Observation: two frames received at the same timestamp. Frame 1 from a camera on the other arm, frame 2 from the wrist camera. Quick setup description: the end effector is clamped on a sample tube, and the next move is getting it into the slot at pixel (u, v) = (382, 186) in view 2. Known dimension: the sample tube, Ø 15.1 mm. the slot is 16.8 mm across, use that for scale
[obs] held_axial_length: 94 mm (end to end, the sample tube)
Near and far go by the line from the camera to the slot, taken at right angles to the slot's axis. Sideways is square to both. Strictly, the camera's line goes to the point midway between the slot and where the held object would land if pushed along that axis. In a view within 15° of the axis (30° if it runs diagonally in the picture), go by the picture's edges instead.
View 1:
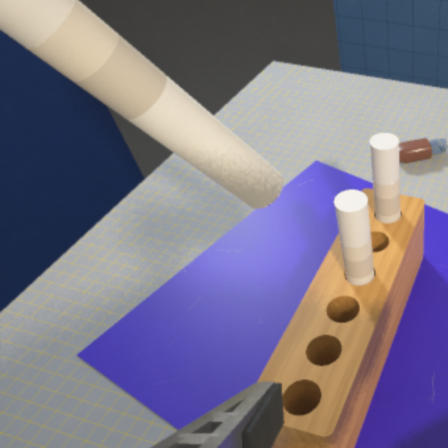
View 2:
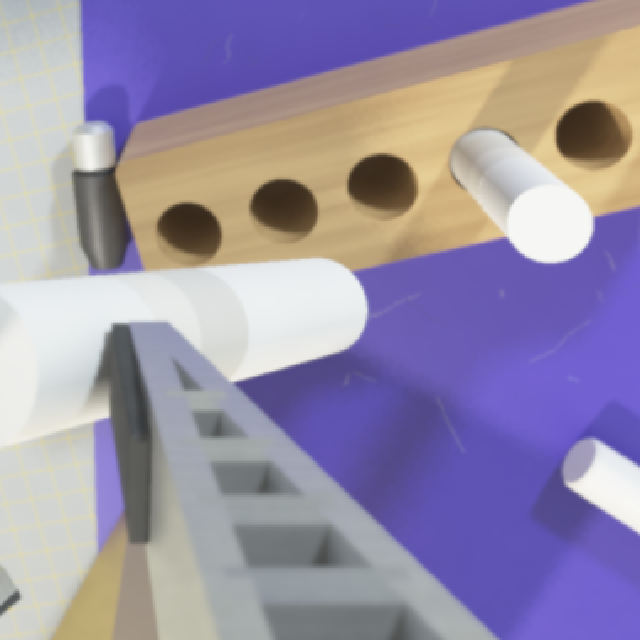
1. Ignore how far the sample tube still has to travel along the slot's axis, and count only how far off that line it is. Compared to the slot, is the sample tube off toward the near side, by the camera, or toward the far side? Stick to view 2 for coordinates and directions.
Toward the near side, 11.2 mm.
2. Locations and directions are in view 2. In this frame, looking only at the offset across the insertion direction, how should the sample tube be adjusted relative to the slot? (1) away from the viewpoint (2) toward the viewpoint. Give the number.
1
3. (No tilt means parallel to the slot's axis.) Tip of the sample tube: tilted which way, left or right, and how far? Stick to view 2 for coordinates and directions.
18° to the right
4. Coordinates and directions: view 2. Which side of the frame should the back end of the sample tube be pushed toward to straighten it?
Right
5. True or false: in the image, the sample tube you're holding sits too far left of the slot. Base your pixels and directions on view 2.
True
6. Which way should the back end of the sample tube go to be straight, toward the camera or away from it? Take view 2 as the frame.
Away from the camera, by 23°.
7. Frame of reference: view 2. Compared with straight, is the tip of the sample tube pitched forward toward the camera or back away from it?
The tip is pitched back away from the camera.
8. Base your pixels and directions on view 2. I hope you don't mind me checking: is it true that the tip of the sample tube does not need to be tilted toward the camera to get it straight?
No
